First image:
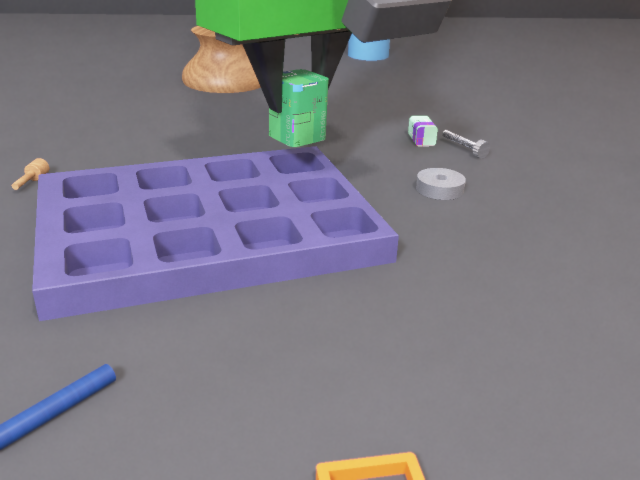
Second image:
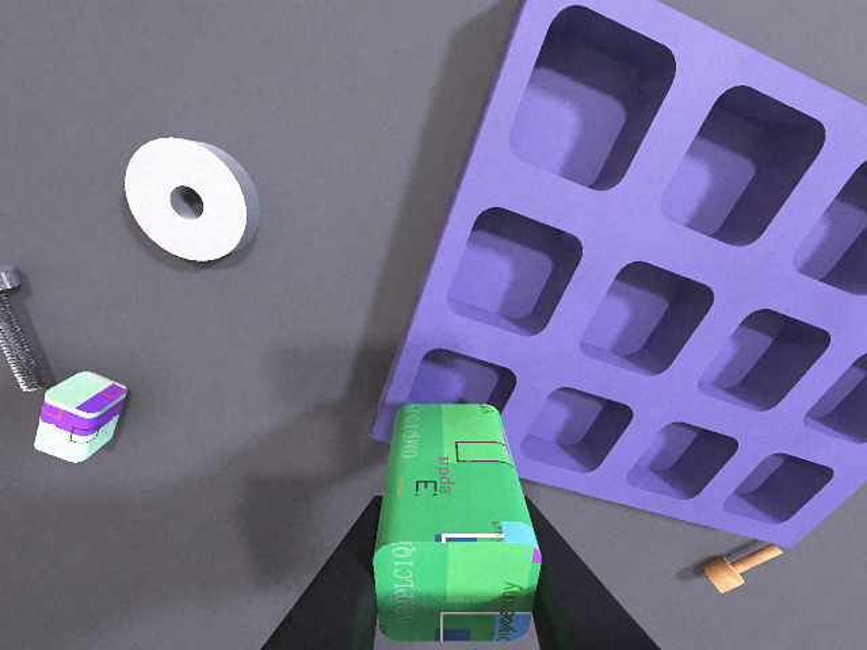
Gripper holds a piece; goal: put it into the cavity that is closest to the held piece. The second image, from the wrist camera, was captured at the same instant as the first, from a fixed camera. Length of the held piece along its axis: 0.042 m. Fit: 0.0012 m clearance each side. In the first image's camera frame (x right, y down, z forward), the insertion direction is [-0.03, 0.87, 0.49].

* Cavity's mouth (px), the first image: (296, 162)
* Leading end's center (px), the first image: (297, 136)
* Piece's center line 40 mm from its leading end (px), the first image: (298, 80)
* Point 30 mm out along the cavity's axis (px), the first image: (297, 121)
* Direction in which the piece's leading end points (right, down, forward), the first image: [-0.04, 0.87, 0.49]
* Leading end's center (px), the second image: (446, 446)
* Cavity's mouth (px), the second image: (458, 399)
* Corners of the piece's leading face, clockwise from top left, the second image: (394, 404), (501, 404), (493, 483), (398, 483)
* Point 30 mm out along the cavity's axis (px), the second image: (467, 464)
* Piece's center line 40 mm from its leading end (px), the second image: (454, 584)
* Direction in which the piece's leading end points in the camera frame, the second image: [0.00, -0.39, 0.92]
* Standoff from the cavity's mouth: 1.6 cm
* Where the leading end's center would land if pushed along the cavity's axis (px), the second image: (444, 413)
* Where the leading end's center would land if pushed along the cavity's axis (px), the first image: (296, 158)

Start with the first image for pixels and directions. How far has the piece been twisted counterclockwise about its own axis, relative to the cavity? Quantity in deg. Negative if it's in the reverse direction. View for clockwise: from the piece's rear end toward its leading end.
+19

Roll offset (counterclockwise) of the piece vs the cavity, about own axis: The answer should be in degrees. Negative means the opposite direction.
+19

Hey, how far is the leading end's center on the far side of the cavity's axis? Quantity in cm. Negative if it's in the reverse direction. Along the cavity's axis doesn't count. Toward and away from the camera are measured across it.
+0.8

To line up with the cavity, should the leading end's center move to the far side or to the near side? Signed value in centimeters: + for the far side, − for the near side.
-0.8

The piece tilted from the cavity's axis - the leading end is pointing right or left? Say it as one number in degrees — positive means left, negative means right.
+1
